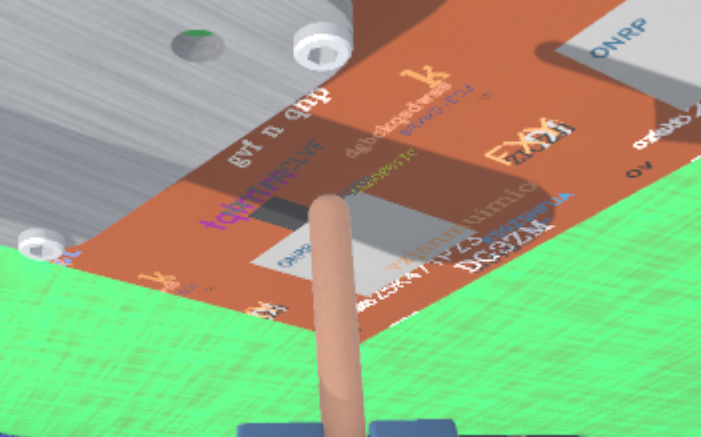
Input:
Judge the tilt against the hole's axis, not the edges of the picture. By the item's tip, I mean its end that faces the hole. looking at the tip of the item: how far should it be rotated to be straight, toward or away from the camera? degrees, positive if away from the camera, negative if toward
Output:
-6°

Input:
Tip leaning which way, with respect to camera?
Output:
Away from the camera.

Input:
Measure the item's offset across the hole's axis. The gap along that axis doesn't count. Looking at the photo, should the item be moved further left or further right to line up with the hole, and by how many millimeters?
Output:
Further left, 13.9 mm

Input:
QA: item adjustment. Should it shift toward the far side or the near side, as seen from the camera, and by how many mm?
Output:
Near side, 3.4 mm

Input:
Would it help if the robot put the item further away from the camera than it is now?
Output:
No
